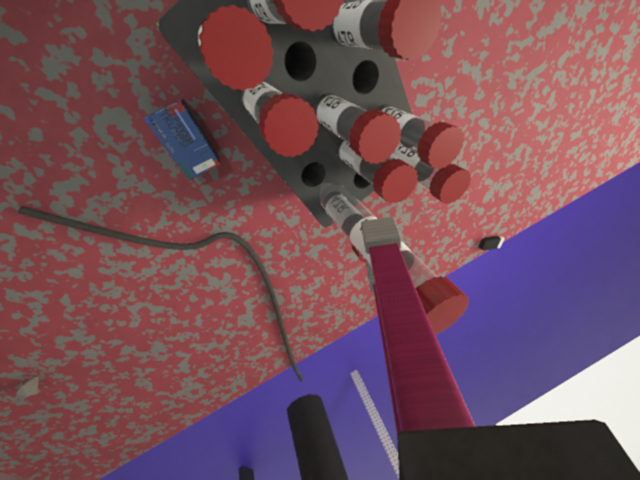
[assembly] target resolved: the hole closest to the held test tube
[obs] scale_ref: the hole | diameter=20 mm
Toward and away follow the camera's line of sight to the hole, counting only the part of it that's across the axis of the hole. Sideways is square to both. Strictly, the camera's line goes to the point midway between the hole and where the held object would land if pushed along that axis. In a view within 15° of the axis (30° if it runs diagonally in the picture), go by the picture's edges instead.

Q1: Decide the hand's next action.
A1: It's lined up and straight, so guide it straight in.
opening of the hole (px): (313, 174)
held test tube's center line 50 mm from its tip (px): (357, 222)
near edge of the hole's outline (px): (305, 166)
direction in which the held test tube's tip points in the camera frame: [-0.38, -0.57, 0.73]
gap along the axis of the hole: 20 mm
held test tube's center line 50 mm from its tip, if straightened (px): (357, 222)
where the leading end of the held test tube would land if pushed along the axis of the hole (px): (313, 174)
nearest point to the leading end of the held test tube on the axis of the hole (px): (323, 185)
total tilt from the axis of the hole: 0.1°
